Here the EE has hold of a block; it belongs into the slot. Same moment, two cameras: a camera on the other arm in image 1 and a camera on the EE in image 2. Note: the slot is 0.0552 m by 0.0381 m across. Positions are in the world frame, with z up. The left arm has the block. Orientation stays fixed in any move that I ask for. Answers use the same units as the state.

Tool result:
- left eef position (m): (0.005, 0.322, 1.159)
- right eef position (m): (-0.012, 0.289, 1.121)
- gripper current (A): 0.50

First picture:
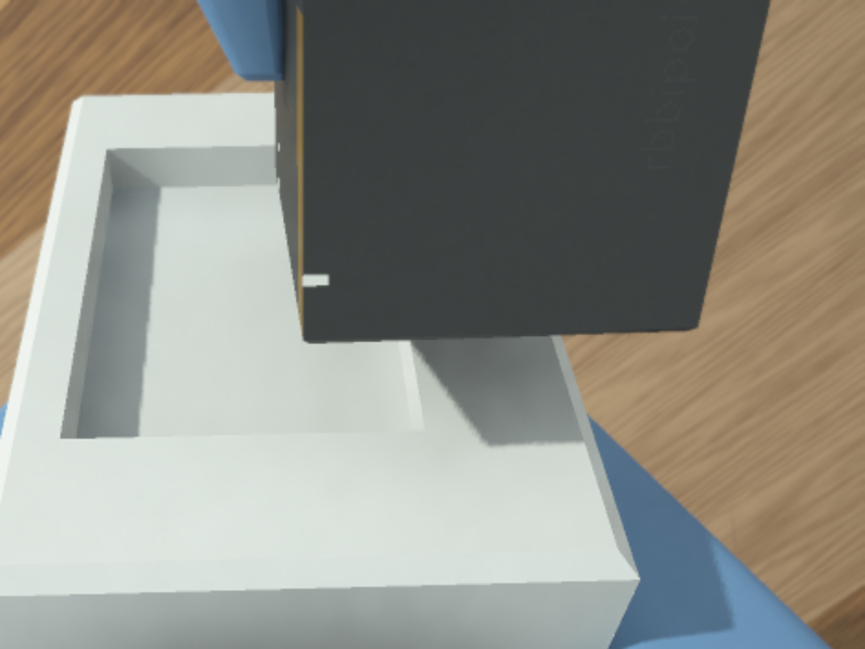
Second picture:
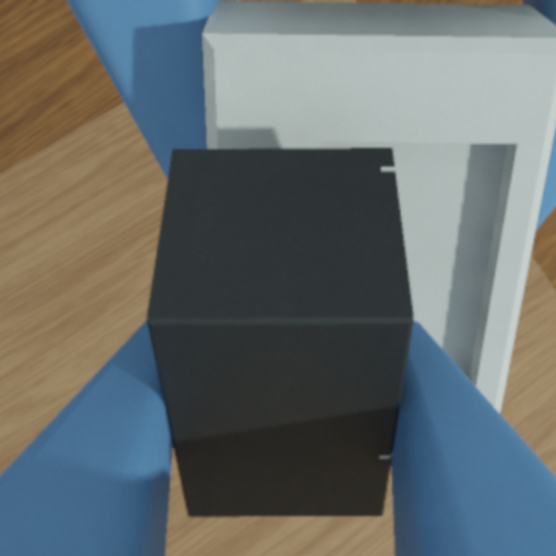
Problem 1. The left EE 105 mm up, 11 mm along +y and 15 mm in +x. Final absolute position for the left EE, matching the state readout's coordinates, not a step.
(0.020, 0.333, 1.264)

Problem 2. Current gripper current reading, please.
0.50 A
